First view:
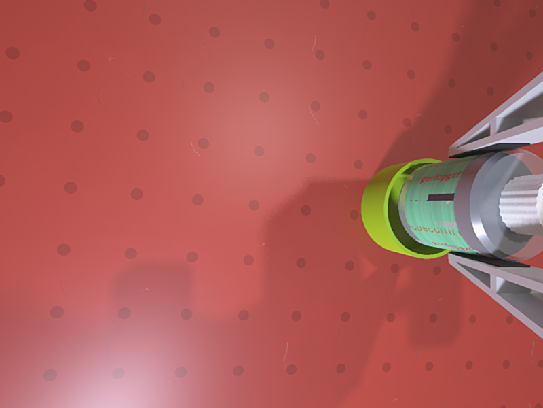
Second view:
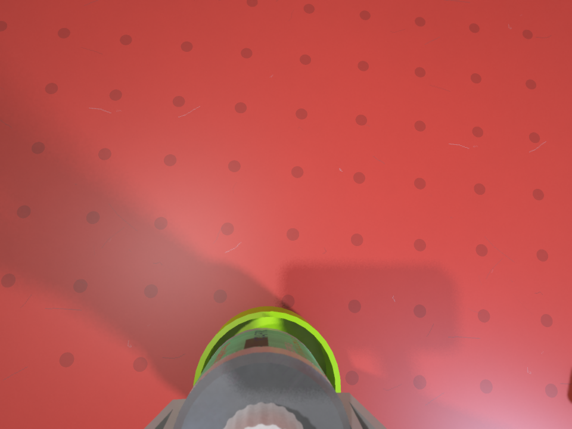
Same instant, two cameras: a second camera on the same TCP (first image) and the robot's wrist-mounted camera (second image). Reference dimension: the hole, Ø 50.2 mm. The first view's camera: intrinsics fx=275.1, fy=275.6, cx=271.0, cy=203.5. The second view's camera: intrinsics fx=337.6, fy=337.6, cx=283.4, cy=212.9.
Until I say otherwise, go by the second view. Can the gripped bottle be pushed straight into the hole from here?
Yes. It's lined up and straight, so slide it straight in.

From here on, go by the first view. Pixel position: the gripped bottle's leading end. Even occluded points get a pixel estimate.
(431, 204)

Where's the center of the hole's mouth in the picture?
(428, 208)

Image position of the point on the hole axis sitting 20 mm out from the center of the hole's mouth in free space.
(460, 209)

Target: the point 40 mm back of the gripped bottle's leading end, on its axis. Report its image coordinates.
(510, 205)

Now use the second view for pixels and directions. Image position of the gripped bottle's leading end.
(262, 389)

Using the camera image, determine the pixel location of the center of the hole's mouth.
(267, 387)

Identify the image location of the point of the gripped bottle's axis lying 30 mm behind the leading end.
(262, 426)

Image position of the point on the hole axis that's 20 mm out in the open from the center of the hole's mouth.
(269, 408)

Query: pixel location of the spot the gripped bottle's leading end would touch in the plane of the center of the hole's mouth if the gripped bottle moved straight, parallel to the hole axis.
(262, 387)

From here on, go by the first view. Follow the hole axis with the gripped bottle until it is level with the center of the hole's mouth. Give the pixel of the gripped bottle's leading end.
(428, 204)

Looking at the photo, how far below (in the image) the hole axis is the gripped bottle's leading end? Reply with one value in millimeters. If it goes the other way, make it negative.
-2.1

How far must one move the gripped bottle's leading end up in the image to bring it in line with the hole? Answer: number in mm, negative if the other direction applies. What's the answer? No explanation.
-2.1
